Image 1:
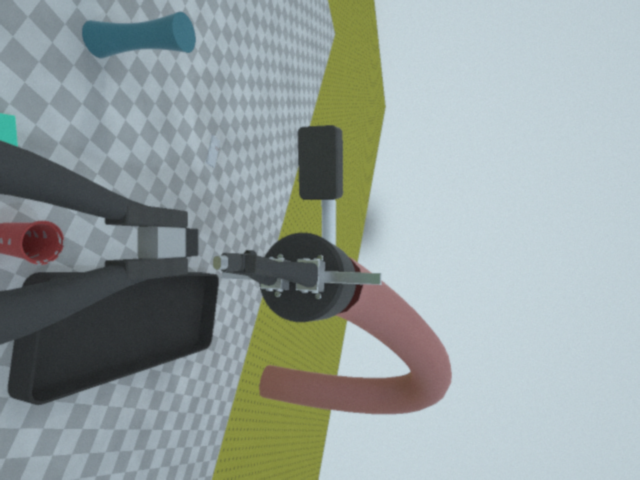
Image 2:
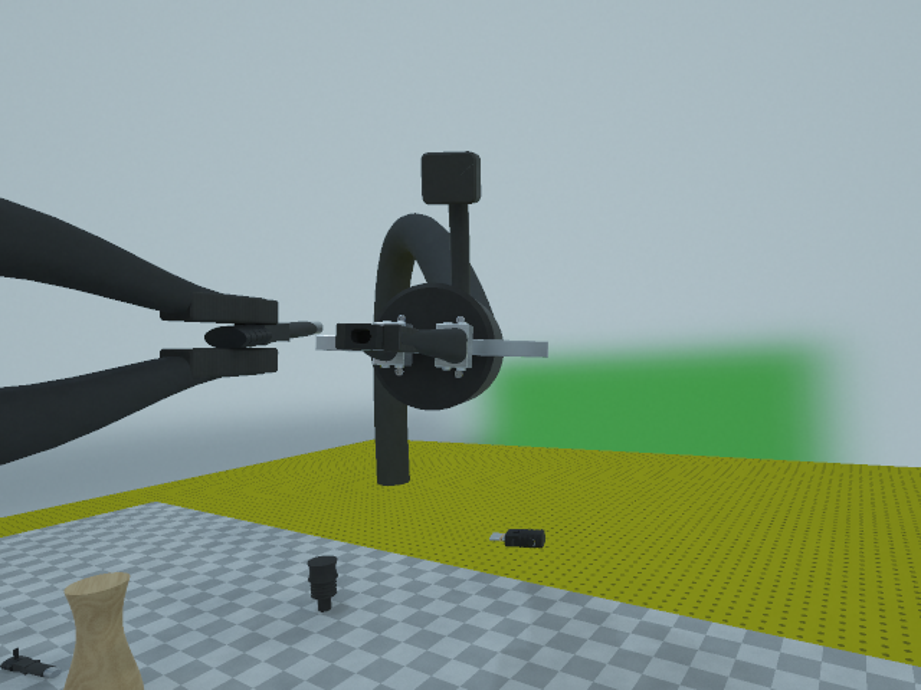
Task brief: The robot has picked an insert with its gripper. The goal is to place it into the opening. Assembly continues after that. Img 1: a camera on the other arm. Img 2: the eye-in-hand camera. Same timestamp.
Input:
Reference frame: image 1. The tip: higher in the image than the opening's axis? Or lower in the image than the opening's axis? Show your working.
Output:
Tip at x=217, y=262, opening at x=189, y=242
Gap along the axis ≈ 18.3 mm
Pushed straight in, it lands at x=192, y=264
Its miss has a component of 22.4 px toward the bottom of the picture
Scale that way ≈ 2.33 px/mm
Offset = 22.4 / 2.33 = 9.6 mm
Answer: Lower

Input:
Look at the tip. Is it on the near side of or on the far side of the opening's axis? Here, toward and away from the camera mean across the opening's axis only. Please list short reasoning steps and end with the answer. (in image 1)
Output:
Image 1: tip at x=217, y=262, opening at x=189, y=242
Image 2: tip at x=314, y=327, opening at x=360, y=336
Let g be the gap along the axis, d the offset away from image 1's camera, and s the offset downward in image 1
s ≈ 9.6 mm
In image 1 it looks 12.4 mm out along the axis: 0.6 g - 0.8 d + 0.04 s = 12.4
In image 2 it looks -0.7 mm across the axis (down is positive): 1.0 d + 0.07 s = -0.7
Solving: g = 18.2 mm, d = -1.4 mm
Answer: Near side

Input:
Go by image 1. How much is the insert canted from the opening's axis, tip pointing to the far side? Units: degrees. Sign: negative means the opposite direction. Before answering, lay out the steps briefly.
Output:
Tip at x=217, y=262
30 mm back along its center line: x=241, y=261
If it were straight, that would be at x=248, y=259
The difference has a component of 6.1 px to the far side
At about 1.62 px/mm, that's 6.1 / 1.62 = 3.8 mm
Its back end leans asin(3.8 / 30) = 7° that way, so its tip points to the near side
Answer: -7

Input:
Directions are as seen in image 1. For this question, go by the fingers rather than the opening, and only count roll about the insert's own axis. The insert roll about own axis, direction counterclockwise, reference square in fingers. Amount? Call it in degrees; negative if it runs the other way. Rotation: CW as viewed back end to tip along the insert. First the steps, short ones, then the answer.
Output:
Across its tip, its midline runs from x=216, y=269 to x=217, y=255
Square in the fingers, that would run from x=216, y=269 to x=217, y=255
So it's rolled about 0°
Answer: 0

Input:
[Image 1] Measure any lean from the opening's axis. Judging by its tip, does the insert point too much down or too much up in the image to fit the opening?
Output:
up

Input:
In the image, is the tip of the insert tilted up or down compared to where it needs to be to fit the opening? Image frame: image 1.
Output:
up

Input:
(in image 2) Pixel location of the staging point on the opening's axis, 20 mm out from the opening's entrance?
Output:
x=338, y=333

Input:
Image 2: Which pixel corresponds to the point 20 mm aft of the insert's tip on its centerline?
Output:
x=283, y=331

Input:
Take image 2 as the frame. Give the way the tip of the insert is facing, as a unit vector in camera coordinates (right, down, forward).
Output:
[0.21, -0.09, 0.97]

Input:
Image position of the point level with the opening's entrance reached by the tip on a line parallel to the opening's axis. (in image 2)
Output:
x=336, y=330
